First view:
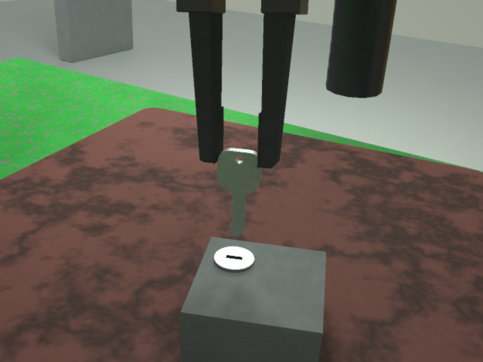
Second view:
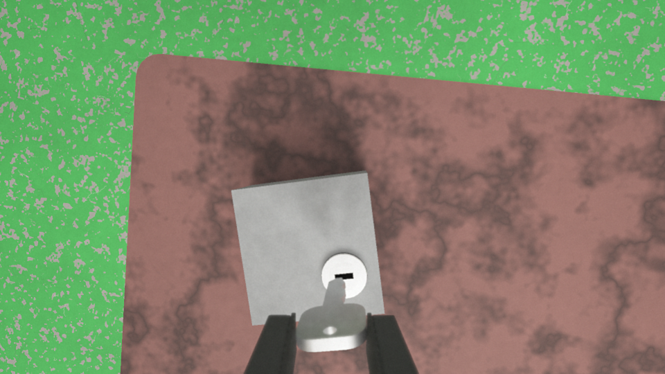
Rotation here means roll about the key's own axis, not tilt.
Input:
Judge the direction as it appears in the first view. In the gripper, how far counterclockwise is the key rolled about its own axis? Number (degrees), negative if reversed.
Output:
8
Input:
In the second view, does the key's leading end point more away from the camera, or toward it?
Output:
away
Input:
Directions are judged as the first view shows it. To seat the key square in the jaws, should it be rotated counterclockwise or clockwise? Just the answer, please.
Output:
clockwise
